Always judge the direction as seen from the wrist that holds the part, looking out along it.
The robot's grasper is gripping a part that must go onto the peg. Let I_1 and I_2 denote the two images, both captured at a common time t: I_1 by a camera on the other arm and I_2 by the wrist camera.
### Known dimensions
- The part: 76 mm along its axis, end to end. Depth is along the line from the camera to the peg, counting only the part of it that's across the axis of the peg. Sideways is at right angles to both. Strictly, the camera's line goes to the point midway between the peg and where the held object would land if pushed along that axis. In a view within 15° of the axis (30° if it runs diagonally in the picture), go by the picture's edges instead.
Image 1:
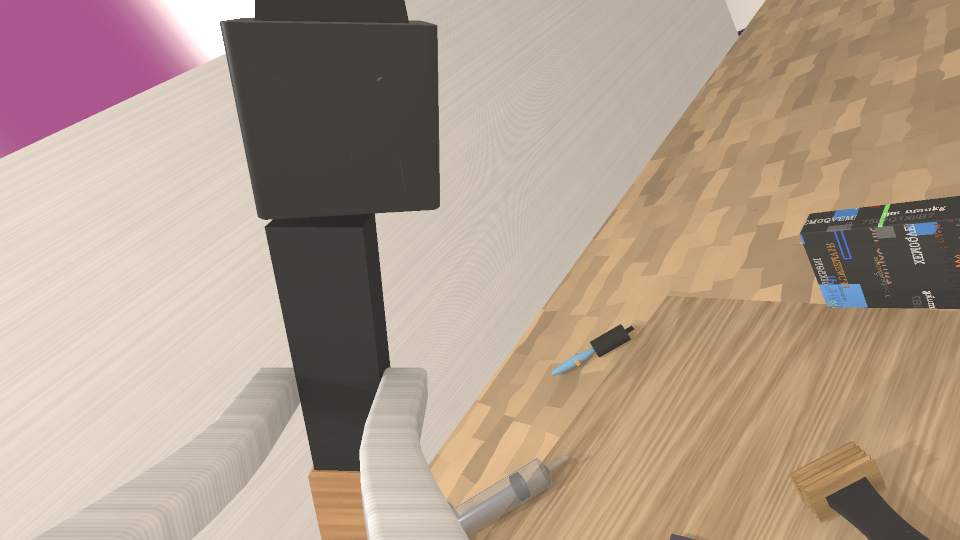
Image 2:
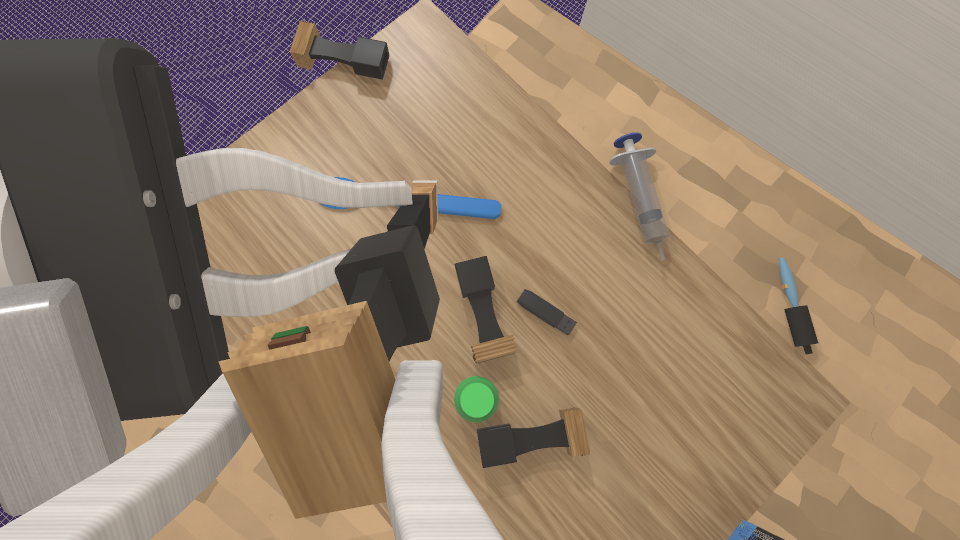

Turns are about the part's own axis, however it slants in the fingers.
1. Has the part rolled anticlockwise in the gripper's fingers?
Yes
